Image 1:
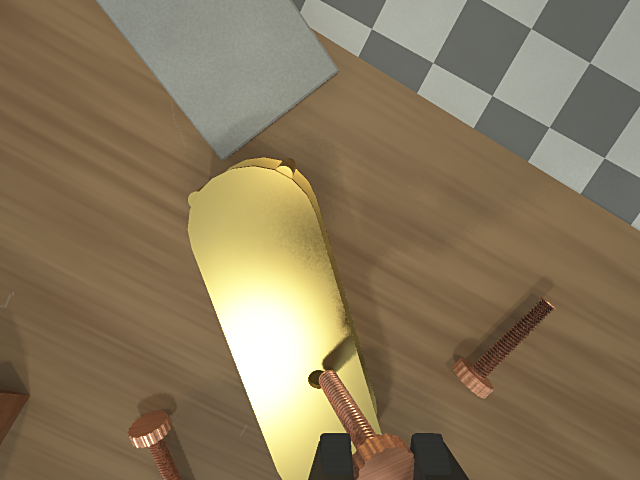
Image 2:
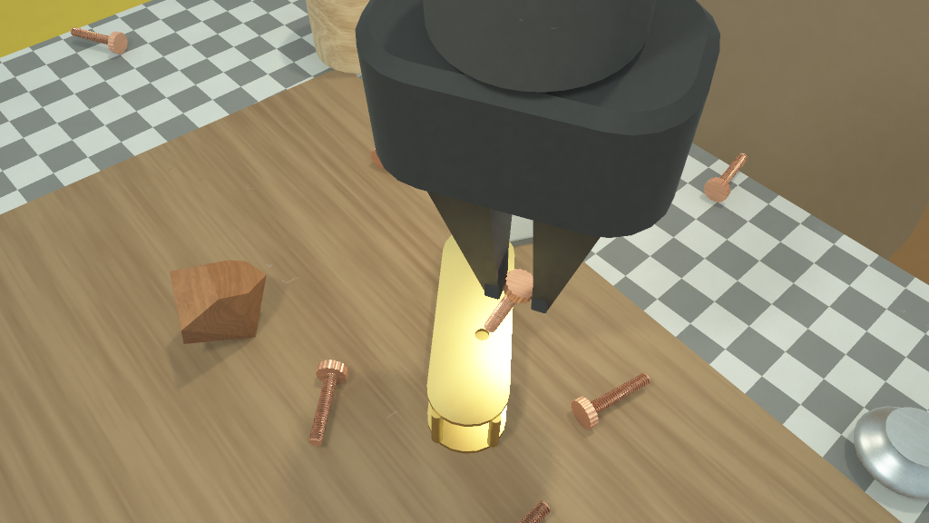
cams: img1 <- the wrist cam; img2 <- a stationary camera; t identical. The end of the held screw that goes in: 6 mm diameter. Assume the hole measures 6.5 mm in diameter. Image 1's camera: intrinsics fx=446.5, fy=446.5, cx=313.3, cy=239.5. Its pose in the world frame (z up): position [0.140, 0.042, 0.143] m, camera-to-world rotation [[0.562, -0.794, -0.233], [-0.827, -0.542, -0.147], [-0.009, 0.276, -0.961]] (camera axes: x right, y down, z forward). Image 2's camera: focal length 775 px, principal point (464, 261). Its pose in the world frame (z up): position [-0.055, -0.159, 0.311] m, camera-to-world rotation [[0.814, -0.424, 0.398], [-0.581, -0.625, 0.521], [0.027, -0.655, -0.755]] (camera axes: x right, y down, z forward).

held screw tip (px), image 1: (327, 378)
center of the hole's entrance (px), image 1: (318, 379)
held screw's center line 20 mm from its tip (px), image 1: (354, 422)
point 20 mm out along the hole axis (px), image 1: (318, 424)
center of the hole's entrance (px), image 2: (482, 334)
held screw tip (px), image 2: (489, 327)
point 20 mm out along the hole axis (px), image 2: (484, 307)
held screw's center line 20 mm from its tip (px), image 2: (506, 305)
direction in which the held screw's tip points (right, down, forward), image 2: [-0.32, 0.54, 0.78]
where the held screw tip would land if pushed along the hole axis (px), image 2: (489, 331)
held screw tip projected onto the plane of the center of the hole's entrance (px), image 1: (327, 371)
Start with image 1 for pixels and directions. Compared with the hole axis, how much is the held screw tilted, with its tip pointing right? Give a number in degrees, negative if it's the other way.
-18
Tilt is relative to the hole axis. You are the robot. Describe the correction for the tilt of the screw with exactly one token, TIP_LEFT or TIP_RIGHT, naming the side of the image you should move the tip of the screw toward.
TIP_RIGHT
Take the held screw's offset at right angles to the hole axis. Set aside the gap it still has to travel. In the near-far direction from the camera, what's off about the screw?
It's too near the camera.
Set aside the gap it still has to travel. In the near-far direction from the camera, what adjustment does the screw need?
Move it farther from the camera.
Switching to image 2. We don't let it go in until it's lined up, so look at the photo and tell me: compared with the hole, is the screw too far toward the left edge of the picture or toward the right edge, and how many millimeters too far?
Toward the right edge, 3.2 mm
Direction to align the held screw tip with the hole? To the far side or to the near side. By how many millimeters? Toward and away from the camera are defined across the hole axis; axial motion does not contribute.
1.8 mm to the near side
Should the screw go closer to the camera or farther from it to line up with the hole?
Closer
